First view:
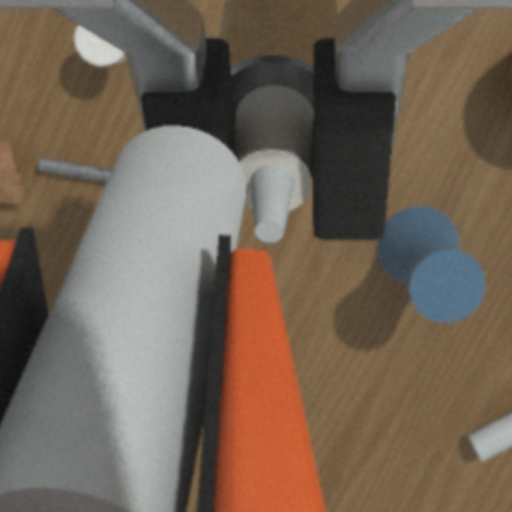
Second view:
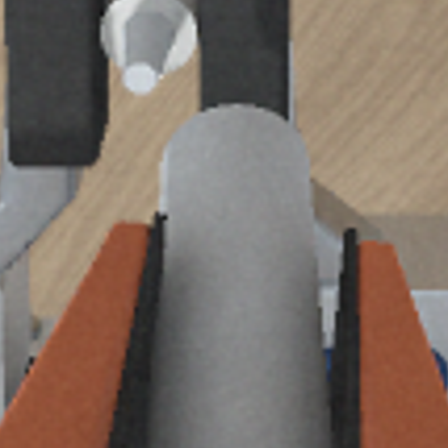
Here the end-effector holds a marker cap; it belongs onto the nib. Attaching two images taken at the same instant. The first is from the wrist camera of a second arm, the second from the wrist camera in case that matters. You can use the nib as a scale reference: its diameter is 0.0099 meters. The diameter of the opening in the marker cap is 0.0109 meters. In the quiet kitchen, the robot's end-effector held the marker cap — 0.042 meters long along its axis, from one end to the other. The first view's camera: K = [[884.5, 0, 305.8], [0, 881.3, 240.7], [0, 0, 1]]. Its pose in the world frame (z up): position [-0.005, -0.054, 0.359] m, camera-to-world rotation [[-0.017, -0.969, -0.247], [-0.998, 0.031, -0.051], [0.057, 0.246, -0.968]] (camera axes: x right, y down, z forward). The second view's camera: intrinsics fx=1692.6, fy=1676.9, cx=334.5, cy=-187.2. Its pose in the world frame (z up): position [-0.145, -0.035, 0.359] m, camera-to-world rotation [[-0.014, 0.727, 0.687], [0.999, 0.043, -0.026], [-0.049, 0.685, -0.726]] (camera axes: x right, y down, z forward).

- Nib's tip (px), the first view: (269, 231)
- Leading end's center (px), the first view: (180, 183)
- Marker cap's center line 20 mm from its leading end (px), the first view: (140, 314)
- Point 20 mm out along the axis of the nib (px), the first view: (262, 374)
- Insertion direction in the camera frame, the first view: [0.00, -0.63, 0.78]
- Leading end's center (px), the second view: (235, 165)
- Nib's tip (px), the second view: (140, 78)
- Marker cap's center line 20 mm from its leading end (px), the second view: (237, 314)
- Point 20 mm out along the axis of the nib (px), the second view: (117, 201)
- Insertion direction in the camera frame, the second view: [-0.02, -0.32, 0.95]
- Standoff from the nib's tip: 1.8 mm
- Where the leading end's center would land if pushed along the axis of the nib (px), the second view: (236, 154)
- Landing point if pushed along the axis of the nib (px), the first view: (182, 172)
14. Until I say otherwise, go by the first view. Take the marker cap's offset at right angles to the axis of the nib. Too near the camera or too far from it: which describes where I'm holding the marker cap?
Too near the camera.
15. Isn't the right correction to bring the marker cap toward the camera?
No
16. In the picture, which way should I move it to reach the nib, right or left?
right
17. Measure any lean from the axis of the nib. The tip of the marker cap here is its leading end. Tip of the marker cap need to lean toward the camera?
Yes
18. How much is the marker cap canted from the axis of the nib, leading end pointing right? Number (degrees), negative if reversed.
3
